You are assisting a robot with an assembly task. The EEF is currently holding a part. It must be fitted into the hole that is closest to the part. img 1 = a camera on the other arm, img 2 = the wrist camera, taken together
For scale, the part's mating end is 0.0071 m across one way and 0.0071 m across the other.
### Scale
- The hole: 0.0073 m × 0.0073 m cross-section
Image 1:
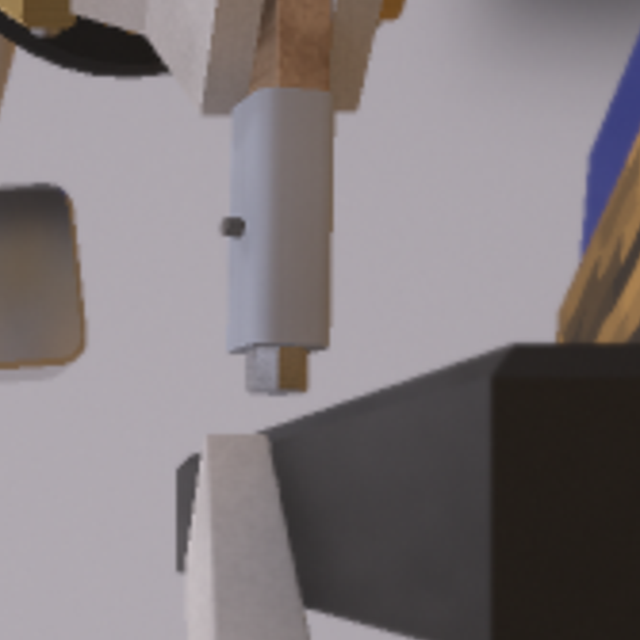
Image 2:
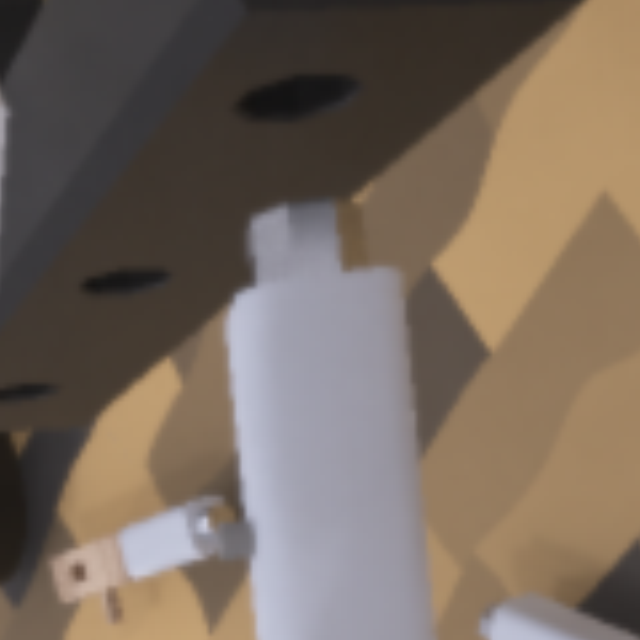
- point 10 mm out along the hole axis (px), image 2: [309, 255]
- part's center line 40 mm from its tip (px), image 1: [283, 75]

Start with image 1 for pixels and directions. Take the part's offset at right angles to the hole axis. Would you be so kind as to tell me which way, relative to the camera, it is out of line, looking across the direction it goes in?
Toward the camera

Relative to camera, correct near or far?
Far
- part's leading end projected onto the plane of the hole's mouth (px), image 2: [294, 106]
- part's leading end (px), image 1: [276, 392]
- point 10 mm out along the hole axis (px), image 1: [272, 370]
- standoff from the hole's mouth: 7 mm
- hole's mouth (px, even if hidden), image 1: [272, 449]
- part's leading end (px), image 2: [302, 216]

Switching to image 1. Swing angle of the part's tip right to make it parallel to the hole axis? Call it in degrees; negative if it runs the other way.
1
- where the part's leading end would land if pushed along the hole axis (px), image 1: [276, 449]
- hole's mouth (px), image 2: [297, 99]
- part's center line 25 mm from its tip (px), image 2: [339, 598]

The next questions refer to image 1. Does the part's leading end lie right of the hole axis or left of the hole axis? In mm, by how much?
right, 1 mm

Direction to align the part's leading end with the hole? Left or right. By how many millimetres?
left, 1 mm
